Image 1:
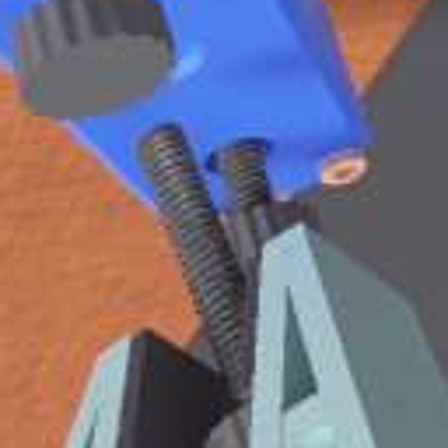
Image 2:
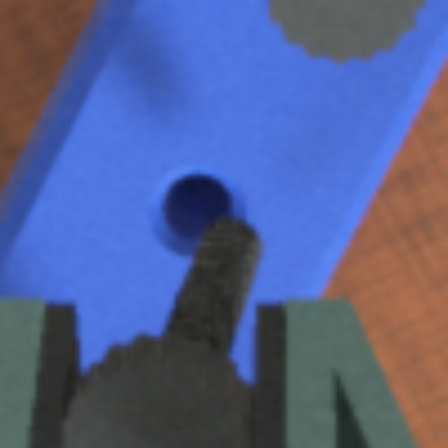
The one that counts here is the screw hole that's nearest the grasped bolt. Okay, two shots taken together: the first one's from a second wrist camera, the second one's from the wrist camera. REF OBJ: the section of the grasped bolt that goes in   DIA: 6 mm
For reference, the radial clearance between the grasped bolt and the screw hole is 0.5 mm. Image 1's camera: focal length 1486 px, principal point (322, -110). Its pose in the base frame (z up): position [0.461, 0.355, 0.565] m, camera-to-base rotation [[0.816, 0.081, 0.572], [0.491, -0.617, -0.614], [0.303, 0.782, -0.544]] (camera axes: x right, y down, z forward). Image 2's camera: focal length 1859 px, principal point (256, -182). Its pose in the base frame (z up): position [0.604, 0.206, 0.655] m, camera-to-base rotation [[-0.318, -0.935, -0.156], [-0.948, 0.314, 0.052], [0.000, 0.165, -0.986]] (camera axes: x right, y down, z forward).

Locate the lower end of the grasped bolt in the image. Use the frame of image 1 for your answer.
(157, 137)
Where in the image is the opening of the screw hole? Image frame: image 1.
(164, 63)
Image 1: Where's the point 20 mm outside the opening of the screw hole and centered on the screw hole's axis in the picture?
(211, 226)
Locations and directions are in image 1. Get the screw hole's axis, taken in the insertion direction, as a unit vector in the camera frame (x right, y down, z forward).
[-0.30, -0.78, 0.54]
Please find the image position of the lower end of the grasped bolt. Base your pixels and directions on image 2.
(232, 245)
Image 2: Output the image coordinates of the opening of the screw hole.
(197, 212)
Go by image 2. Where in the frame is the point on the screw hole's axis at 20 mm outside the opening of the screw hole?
(190, 299)
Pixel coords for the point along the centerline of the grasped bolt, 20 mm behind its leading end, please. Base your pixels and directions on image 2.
(197, 340)
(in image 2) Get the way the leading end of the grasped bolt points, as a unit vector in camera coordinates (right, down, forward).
[0.13, -0.16, 0.98]
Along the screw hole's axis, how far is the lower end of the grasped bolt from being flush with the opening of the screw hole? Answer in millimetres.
7.5 mm
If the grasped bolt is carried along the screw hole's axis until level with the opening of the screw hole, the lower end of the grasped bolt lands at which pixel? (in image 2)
(233, 215)
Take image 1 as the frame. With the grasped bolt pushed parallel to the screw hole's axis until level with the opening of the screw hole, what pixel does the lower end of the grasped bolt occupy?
(141, 78)
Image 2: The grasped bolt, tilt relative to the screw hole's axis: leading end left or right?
Right
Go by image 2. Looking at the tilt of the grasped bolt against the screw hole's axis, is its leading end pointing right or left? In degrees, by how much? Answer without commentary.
7 degrees right
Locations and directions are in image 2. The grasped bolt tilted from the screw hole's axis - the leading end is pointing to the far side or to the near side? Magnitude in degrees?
1 degree to the near side
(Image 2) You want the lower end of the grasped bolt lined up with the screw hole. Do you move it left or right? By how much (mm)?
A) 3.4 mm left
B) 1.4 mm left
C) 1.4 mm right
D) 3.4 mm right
A
